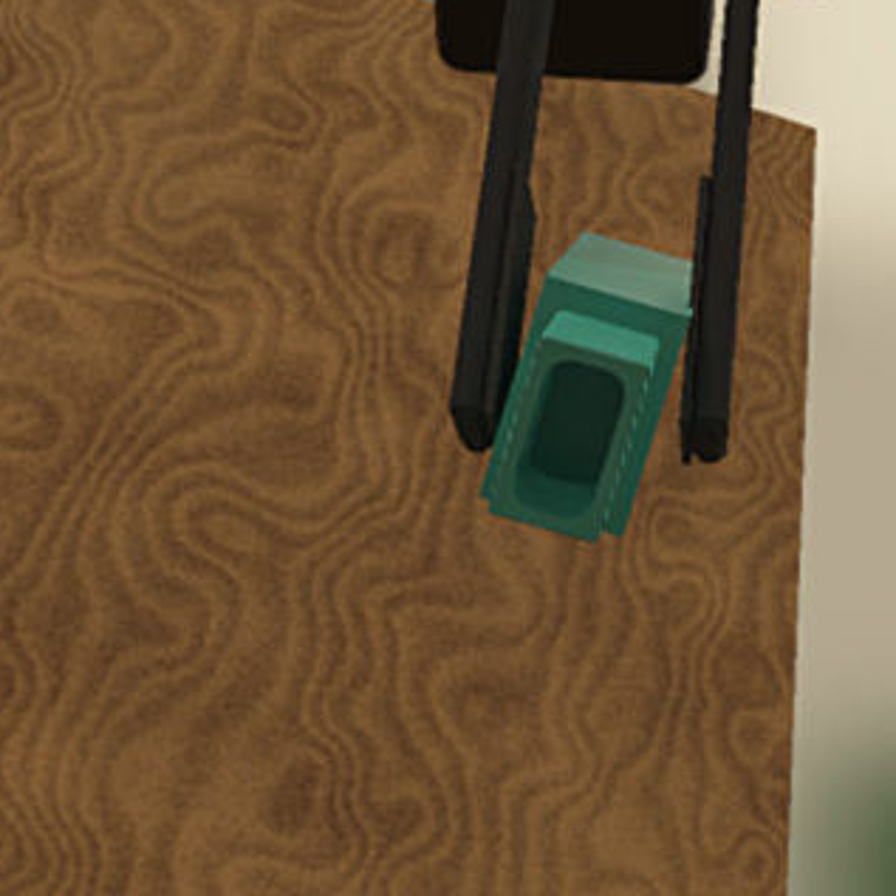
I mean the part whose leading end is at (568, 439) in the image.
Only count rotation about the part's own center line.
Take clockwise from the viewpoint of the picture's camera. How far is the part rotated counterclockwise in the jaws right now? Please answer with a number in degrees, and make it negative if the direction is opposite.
-14
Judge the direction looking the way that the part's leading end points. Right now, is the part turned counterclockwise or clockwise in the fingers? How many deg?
14 deg counterclockwise
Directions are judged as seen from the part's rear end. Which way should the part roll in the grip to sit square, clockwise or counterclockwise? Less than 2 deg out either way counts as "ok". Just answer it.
clockwise
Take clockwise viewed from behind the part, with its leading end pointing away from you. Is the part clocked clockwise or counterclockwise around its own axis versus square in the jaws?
counterclockwise
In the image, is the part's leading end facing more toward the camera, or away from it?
toward
